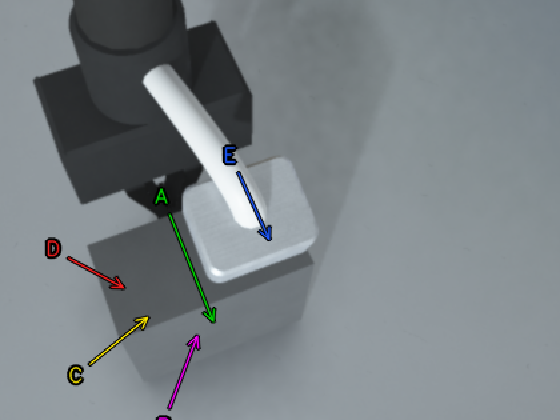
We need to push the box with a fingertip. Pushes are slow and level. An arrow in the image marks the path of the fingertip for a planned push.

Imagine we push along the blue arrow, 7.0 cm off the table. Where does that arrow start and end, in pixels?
From (238, 172) to (268, 238)

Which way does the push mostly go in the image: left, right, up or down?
down

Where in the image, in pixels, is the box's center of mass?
(204, 286)

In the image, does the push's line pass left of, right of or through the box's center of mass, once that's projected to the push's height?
Right of it

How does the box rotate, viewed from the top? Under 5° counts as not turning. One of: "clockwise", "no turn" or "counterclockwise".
clockwise
